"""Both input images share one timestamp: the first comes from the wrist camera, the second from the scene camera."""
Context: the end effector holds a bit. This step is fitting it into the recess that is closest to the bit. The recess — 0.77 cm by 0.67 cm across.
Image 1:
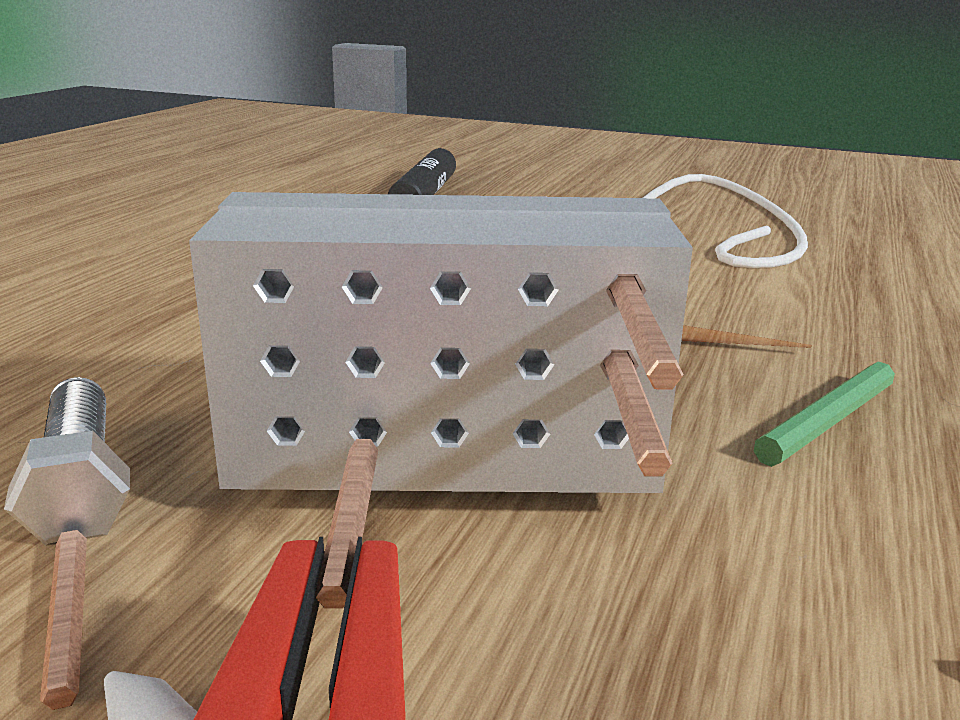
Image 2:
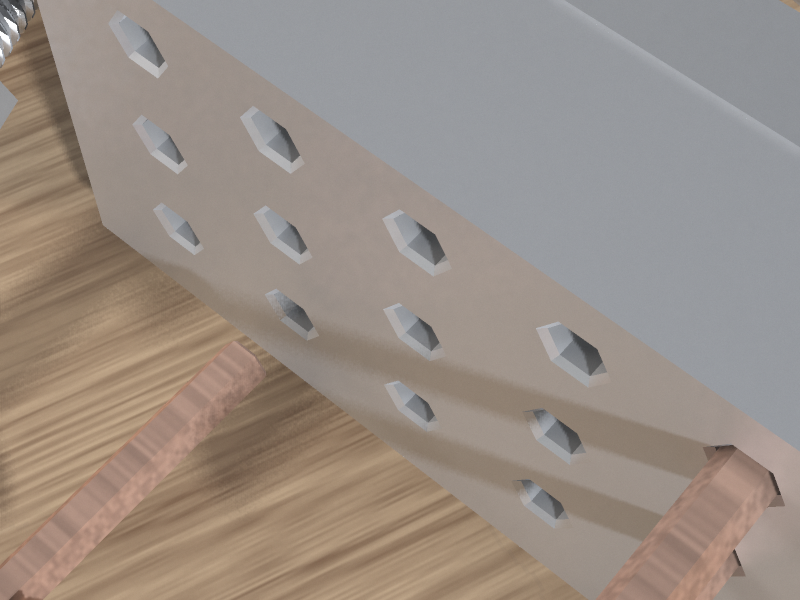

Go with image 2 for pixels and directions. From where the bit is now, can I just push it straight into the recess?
Yes. It's lined up and straight, so guide it straight in.
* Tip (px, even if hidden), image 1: (364, 449)
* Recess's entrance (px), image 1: (367, 432)
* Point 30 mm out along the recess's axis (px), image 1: (353, 498)
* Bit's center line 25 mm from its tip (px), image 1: (351, 507)
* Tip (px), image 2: (248, 357)
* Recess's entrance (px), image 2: (291, 315)
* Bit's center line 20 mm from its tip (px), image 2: (137, 467)
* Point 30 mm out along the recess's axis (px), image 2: (127, 477)
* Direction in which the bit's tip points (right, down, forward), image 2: [0.64, -0.66, 0.38]
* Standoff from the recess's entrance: 8.2 mm
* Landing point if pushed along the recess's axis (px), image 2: (291, 315)
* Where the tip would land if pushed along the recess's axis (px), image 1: (367, 432)
